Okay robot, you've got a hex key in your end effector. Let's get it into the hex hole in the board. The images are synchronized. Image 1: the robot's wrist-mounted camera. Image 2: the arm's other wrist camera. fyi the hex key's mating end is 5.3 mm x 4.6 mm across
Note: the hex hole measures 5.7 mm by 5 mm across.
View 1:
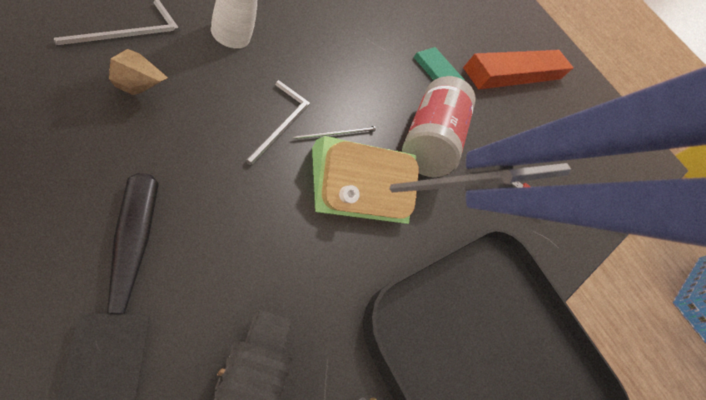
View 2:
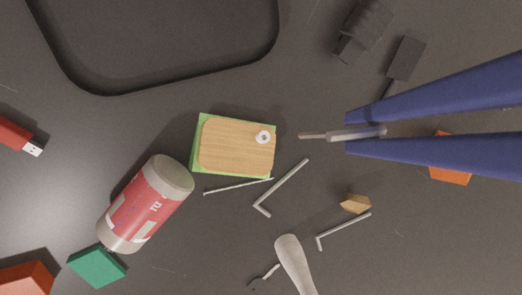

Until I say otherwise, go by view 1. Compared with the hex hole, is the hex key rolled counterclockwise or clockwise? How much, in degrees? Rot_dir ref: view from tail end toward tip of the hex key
Hard to tell from this view: probably between 10° counterclockwise and 43° counterclockwise. A closer look or another angle would help.
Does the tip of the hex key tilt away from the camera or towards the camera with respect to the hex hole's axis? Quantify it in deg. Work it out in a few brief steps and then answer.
Tip at (393, 188)
50 mm back along its center line: (455, 181)
If it were straight, that would be at (452, 182)
The difference has a component of 3.4 px away from the camera
At about 1.92 px/mm, that's 3.4 / 1.92 = 1.8 mm
Its tail end leans asin(1.8 / 50) = 2° that way, so its tip points towards the camera
So: 2° towards
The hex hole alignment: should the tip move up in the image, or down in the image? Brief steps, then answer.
Tip at (393, 188), hex hole at (351, 194)
Gap along the axis ≈ 62.8 mm
Pushed straight in, it lands at (347, 192)
Its miss has a component of 1.8 px up in the image
Scale that way ≈ 1.47 px/mm
Offset = 1.8 / 1.47 = 1.2 mm
So: down
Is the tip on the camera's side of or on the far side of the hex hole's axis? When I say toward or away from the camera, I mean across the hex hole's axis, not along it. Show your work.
View 1: tip at (393, 188), hex hole at (351, 194)
View 2: tip at (300, 135), hex hole at (264, 136)
Let g be the gap along the axis, d the offset away from view 1's camera, and s the offset downward in view 1
s ≈ -1.3 mm
In view 1 it looks 22.5 mm out along the axis: 0.4 g + 0.92 d + 0.01 s = 22.5
In view 2 it looks 26.9 mm out along the axis: 0.38 g - 0.92 d = 26.9
Solving: g = 63.4 mm, d = -3.1 mm
So: camera's side
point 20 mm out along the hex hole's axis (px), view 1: (364, 193)
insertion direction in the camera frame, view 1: [-0.40, 0.01, 0.92]
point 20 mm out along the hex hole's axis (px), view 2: (273, 136)
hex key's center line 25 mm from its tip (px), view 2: (318, 134)
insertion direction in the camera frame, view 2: [-0.37, -0.01, 0.93]
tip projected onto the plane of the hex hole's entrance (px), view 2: (267, 138)
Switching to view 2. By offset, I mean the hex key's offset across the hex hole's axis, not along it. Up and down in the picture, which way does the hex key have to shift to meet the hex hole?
Up
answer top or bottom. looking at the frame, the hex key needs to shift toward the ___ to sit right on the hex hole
top
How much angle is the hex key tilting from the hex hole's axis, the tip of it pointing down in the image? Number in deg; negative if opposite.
0
